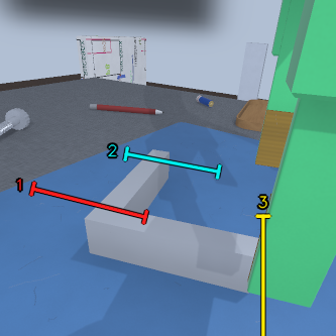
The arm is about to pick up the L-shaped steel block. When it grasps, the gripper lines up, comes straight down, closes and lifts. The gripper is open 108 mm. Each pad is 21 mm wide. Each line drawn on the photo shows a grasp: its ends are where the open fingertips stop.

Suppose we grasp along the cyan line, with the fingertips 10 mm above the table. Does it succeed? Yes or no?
No
